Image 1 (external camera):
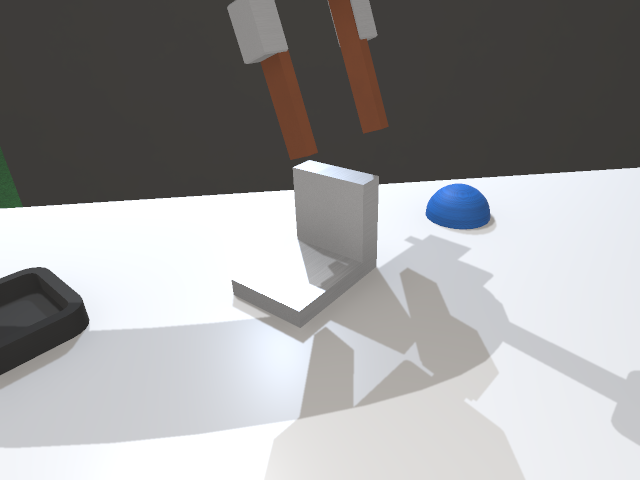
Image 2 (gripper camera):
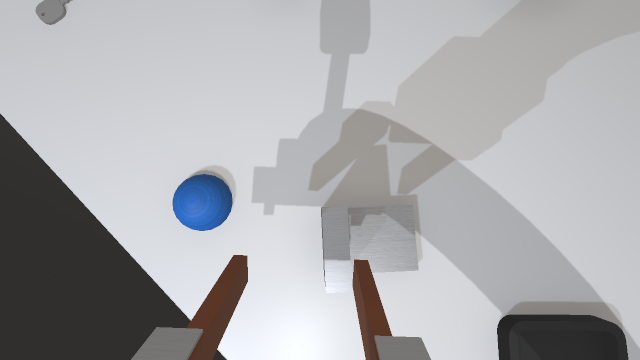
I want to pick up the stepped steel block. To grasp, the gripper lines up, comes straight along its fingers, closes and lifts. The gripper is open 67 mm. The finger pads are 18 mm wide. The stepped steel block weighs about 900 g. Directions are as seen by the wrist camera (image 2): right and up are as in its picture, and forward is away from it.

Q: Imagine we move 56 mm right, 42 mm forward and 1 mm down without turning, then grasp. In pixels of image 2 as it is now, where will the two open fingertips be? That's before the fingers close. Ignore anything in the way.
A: (332, 252) and (417, 255)

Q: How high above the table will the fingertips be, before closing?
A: 38 mm

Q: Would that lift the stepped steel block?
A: No.

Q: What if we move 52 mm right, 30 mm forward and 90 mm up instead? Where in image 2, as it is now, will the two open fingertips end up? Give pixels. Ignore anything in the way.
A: (328, 134) and (418, 137)

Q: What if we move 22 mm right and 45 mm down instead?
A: (283, 338) and (388, 343)

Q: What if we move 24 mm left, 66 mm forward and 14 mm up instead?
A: (240, 228) and (317, 231)

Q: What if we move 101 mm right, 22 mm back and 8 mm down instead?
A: (419, 294) and (539, 299)

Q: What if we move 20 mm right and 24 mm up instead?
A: (279, 230) and (385, 234)

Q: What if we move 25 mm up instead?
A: (247, 228) and (353, 232)

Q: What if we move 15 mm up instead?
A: (247, 245) and (353, 249)
